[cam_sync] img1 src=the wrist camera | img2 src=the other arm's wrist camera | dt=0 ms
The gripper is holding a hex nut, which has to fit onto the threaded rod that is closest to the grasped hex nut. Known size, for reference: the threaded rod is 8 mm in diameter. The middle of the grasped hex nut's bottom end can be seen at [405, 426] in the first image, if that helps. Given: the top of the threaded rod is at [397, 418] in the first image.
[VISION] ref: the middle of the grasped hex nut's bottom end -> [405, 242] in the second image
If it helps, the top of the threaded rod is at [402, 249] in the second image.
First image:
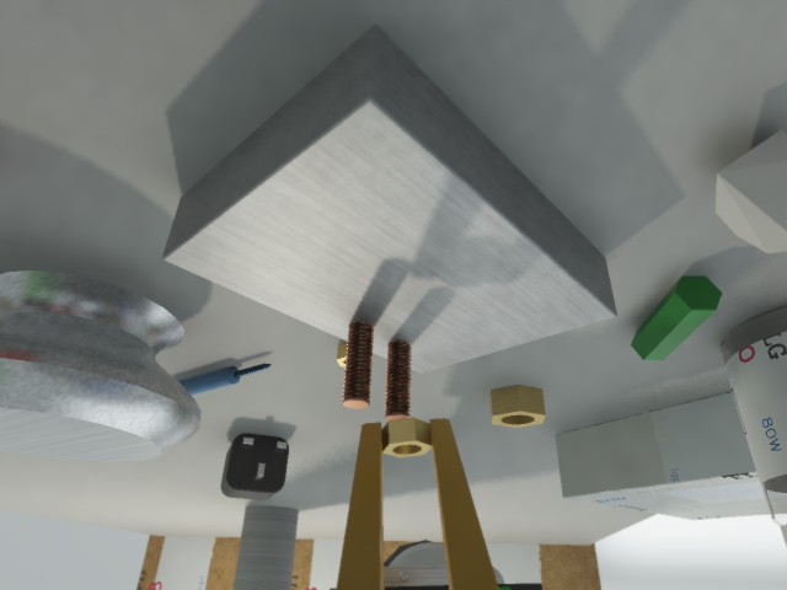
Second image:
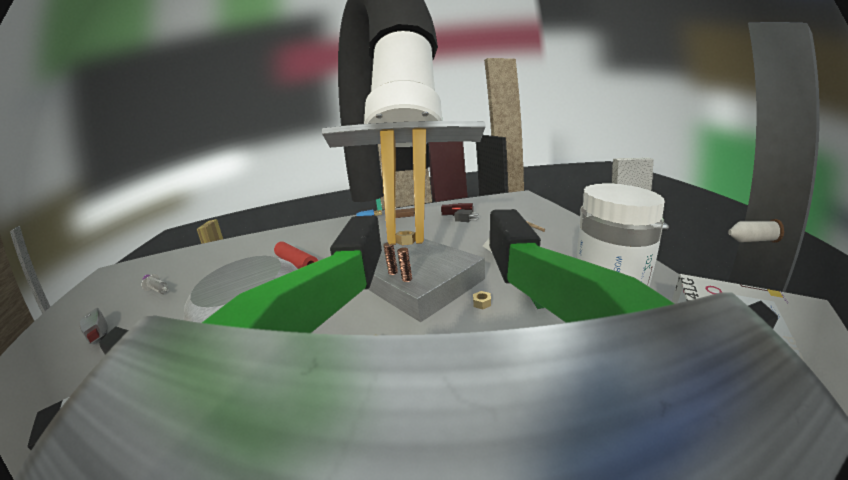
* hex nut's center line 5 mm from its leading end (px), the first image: [406, 443]
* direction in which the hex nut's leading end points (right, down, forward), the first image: [-0.05, -0.82, 0.57]
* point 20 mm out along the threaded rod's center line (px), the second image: [398, 222]
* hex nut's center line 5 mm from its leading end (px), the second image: [405, 235]
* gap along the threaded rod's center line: 0.34 cm
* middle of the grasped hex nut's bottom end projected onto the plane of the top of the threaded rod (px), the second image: [406, 246]
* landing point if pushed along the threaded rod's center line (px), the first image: [406, 414]
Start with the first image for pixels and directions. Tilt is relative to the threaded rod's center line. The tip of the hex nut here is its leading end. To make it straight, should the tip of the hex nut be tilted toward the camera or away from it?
The tip should be tilted 5° toward the camera.
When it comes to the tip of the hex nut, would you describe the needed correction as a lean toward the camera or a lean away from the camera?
Toward
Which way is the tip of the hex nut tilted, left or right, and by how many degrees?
Left, 5 degrees
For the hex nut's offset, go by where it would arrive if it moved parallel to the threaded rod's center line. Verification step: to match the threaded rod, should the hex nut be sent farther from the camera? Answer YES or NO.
YES
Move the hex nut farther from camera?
Yes
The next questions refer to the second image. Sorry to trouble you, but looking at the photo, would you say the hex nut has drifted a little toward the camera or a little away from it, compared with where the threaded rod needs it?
away
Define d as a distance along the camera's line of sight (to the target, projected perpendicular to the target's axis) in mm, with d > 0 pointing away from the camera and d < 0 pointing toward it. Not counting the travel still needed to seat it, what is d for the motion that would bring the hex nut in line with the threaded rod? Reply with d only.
-4.1
